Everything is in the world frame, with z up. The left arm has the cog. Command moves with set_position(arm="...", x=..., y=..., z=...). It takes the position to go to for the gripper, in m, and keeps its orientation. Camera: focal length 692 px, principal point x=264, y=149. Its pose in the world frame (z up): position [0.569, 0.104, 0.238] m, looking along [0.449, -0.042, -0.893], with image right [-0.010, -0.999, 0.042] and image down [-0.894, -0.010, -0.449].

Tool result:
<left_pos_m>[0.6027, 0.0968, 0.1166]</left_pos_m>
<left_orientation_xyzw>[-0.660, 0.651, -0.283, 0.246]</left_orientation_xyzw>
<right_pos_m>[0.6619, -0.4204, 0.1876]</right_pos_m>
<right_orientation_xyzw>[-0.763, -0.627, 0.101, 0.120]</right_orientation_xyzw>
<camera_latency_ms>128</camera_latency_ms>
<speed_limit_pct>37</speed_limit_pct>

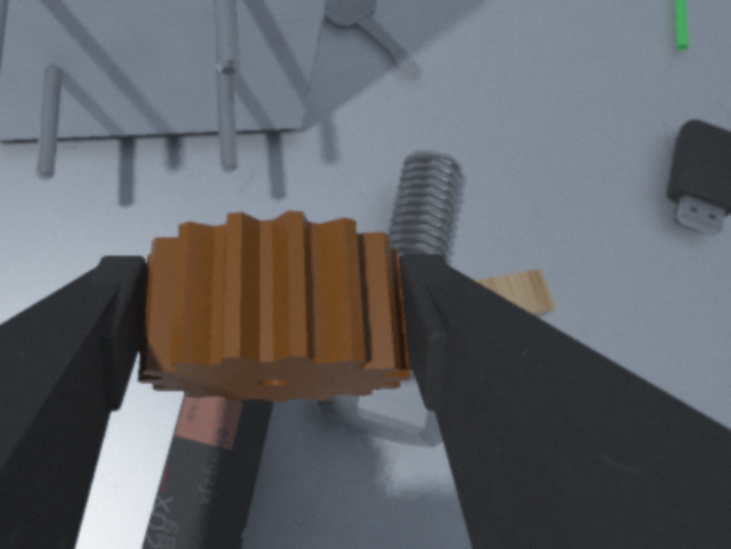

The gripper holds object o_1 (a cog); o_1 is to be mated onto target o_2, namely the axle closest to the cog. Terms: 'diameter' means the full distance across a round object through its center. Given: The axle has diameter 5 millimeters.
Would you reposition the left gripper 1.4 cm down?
set_position(arm="left", x=0.6027, y=0.0968, z=0.1026)

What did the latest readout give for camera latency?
128 ms
